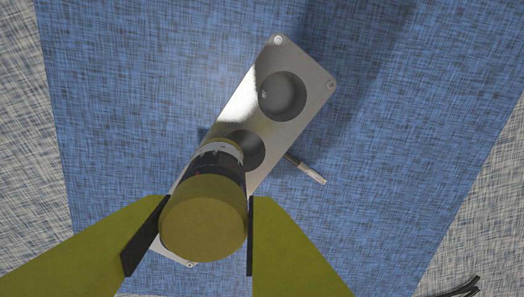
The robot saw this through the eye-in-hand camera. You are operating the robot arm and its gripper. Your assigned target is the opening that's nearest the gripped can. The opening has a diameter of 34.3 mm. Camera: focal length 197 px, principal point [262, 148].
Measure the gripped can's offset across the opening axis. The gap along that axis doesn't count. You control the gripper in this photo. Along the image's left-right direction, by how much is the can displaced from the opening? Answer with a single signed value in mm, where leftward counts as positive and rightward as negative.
+14 mm
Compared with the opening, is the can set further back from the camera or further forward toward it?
Further back
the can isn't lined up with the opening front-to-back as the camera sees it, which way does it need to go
forward, toward the camera
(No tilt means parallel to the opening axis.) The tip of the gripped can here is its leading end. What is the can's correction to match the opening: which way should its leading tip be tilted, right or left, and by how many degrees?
Right, 4 degrees
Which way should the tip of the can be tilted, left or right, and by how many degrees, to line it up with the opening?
Right, 4 degrees
